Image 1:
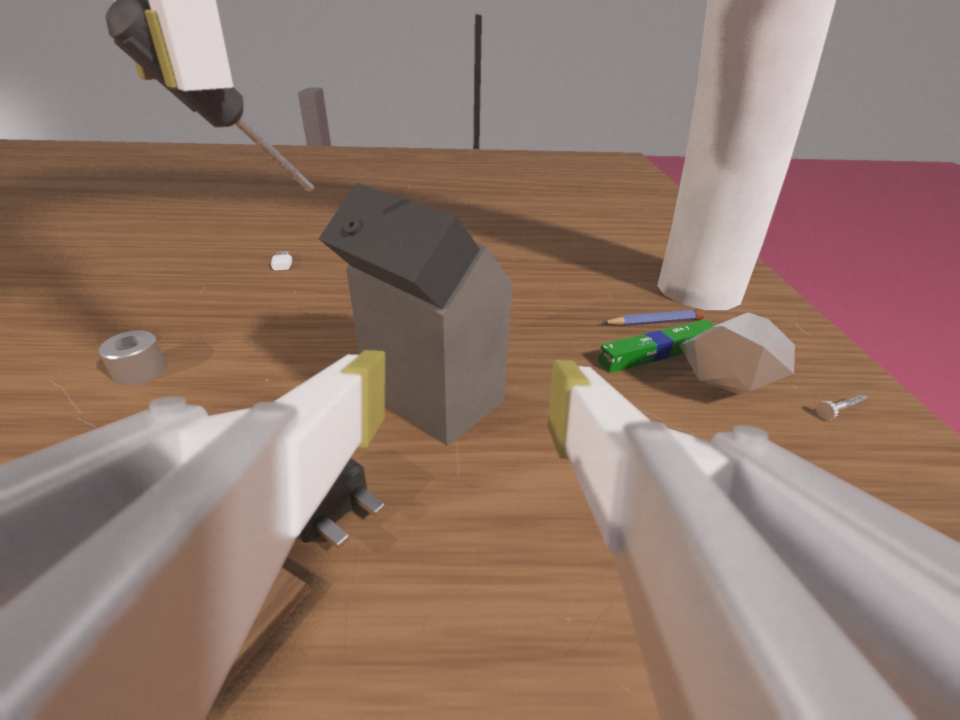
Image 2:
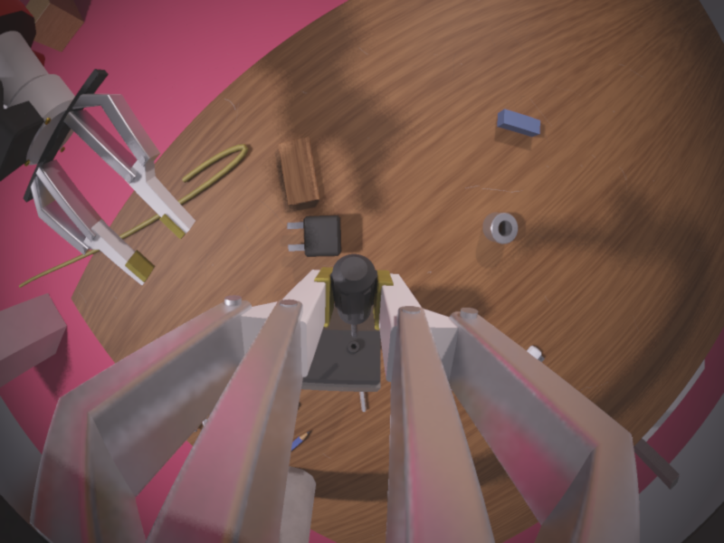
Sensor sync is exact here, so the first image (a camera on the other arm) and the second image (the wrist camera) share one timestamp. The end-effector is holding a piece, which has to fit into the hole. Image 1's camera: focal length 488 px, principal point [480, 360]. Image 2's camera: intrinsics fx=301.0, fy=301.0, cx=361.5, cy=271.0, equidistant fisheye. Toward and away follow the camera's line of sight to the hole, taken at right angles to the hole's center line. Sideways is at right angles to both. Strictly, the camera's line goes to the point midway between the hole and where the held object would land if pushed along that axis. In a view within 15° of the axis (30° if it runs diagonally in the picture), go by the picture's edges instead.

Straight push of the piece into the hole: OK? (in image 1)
Yes. It's lined up and straight, so push it straight in.
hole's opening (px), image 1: [350, 224]
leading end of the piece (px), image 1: [310, 188]
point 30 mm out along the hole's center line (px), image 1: [307, 184]
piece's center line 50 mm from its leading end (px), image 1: [213, 97]
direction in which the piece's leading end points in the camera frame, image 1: [0.39, 0.34, 0.85]
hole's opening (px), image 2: [353, 346]
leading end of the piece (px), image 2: [354, 335]
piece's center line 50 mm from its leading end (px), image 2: [354, 304]
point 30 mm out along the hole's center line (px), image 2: [354, 334]
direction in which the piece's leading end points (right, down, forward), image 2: [-0.02, 0.47, 0.88]
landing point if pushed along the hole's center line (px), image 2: [354, 345]
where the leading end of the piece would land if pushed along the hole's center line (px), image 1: [349, 225]
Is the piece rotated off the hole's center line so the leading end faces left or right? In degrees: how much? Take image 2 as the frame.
right, 1 degree
